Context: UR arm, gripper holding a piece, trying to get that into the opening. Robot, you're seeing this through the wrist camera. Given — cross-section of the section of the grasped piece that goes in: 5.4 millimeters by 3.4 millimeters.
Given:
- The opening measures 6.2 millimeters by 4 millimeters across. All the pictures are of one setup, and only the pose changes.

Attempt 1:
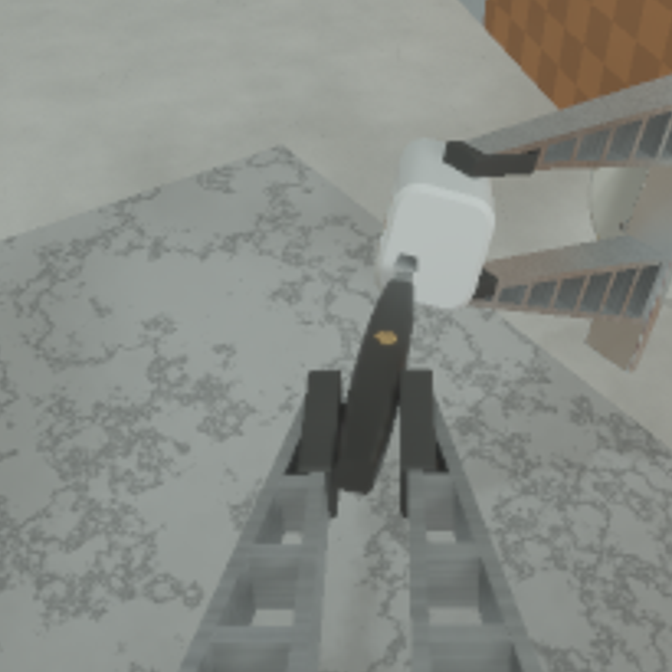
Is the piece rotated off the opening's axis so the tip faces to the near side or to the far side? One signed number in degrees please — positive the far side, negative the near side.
1
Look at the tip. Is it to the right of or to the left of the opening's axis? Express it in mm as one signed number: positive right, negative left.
-0.2
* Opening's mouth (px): (407, 262)
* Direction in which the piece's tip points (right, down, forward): [0.12, -0.34, 0.93]

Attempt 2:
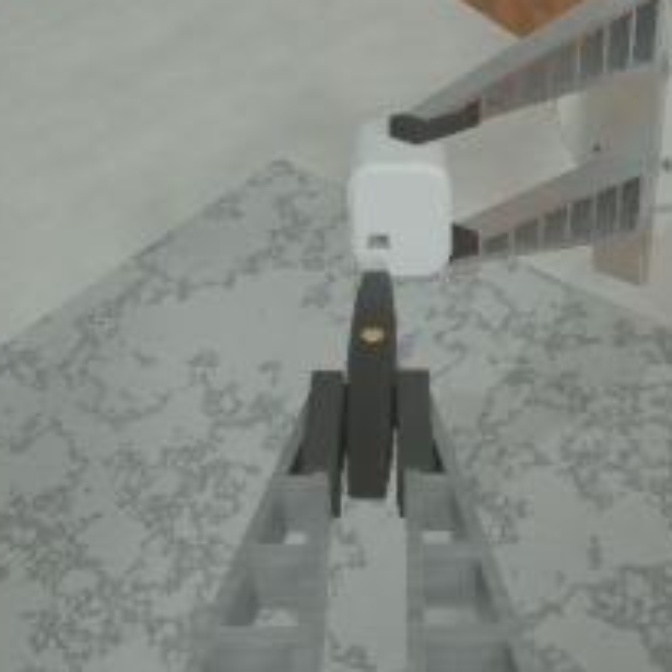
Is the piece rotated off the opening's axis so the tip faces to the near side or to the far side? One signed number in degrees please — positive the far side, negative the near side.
0
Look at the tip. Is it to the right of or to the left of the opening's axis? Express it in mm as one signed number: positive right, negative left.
0.0
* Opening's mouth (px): (378, 241)
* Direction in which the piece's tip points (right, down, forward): [0.02, -0.40, 0.92]

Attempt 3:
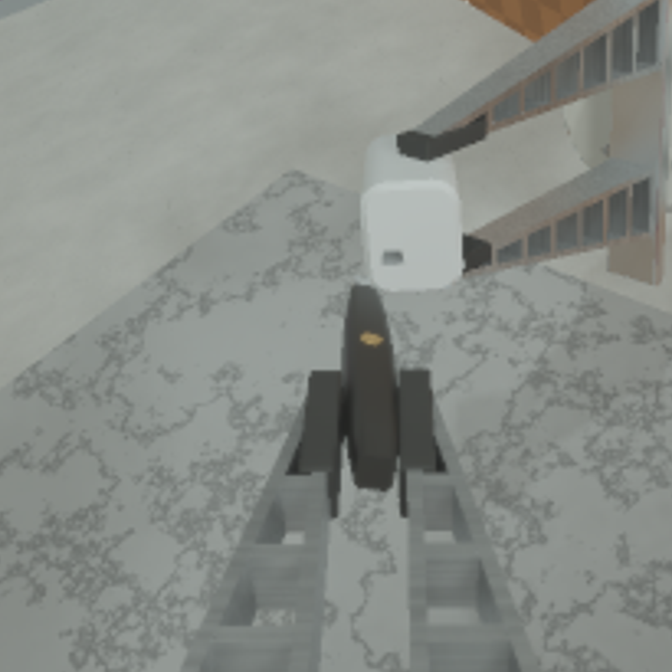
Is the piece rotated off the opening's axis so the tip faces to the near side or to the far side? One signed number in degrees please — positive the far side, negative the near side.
5
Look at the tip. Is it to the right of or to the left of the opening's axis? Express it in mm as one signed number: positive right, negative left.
-7.5
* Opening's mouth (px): (392, 258)
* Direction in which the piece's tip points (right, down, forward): [-0.04, -0.32, 0.95]

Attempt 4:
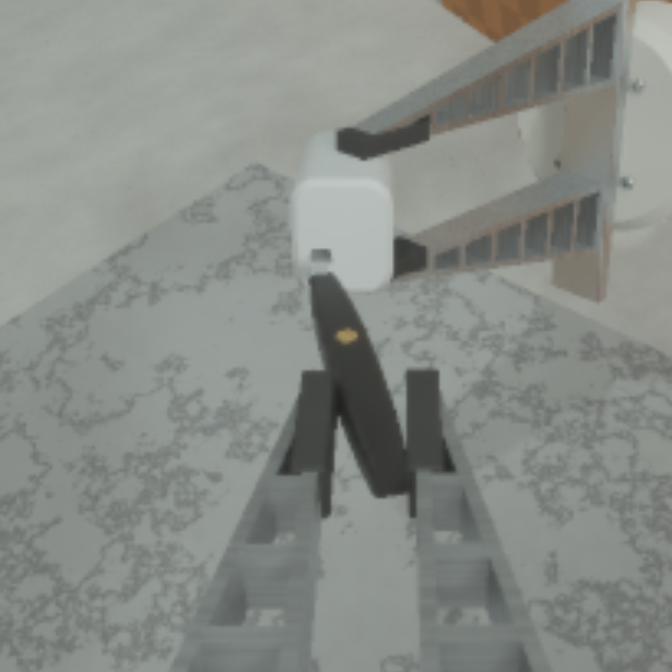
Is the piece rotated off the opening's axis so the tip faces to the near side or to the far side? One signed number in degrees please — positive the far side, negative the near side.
3
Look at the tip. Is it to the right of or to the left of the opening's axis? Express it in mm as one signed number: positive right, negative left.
-0.8
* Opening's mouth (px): (320, 256)
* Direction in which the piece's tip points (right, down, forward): [-0.21, -0.38, 0.90]

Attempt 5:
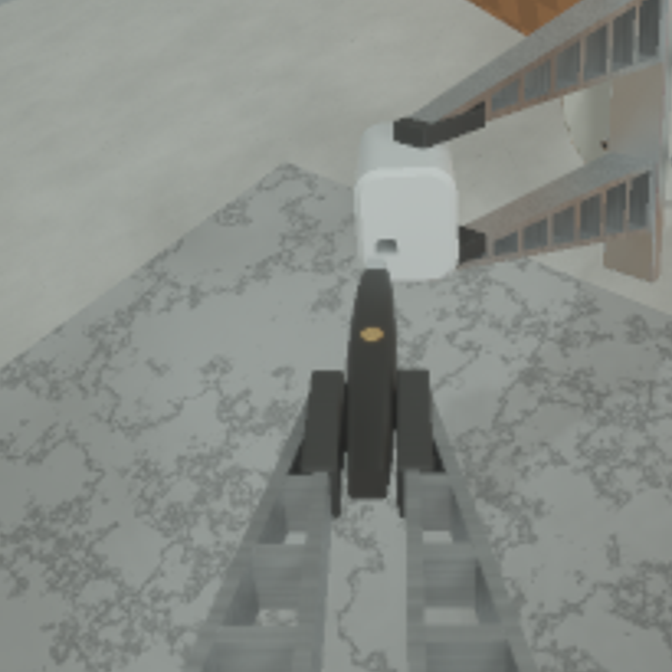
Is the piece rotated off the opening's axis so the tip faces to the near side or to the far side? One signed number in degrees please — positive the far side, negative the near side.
0
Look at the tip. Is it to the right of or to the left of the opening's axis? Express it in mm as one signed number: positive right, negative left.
-2.2
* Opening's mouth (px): (386, 247)
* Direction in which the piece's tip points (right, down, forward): [0.02, -0.40, 0.92]

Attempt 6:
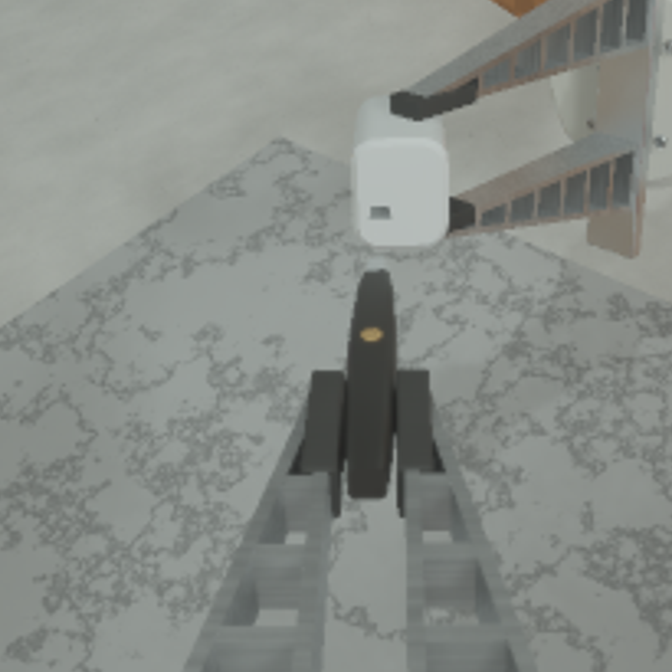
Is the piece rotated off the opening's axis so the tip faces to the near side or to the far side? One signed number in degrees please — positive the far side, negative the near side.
1
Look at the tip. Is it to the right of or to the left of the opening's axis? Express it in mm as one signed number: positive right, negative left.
-0.1
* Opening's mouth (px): (380, 213)
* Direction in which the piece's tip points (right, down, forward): [0.02, -0.40, 0.92]

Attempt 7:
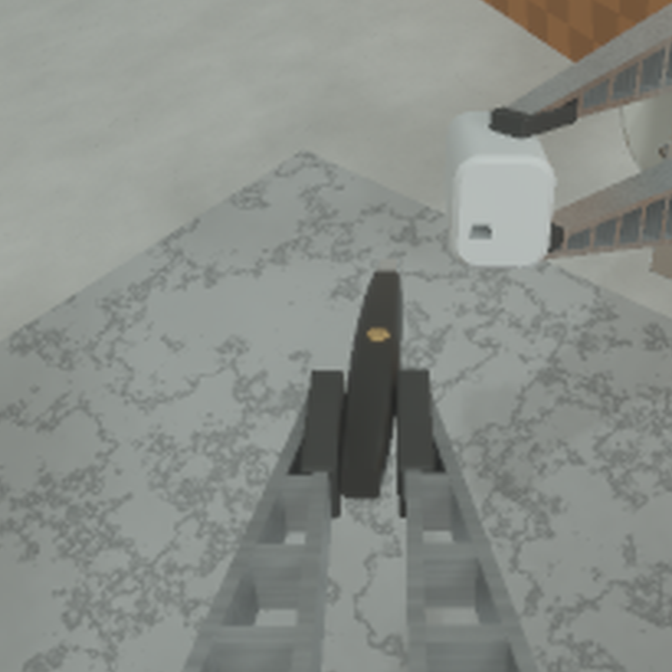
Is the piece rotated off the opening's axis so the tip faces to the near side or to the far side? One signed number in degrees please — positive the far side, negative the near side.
0
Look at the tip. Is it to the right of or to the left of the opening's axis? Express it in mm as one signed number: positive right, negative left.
-23.6
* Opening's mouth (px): (480, 231)
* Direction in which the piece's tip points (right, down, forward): [0.07, -0.39, 0.92]

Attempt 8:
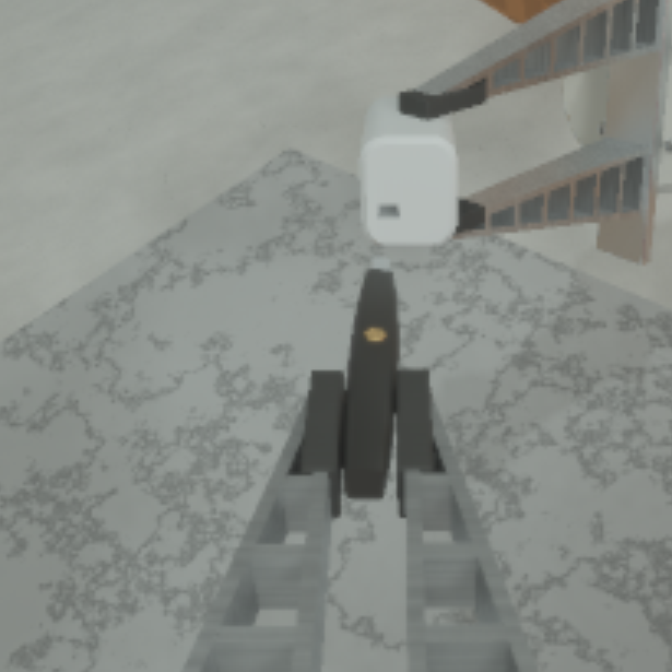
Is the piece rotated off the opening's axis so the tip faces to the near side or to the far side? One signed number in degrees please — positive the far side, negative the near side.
0
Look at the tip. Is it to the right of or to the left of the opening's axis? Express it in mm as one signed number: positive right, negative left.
-1.2
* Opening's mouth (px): (388, 211)
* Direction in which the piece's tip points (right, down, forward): [0.03, -0.40, 0.92]
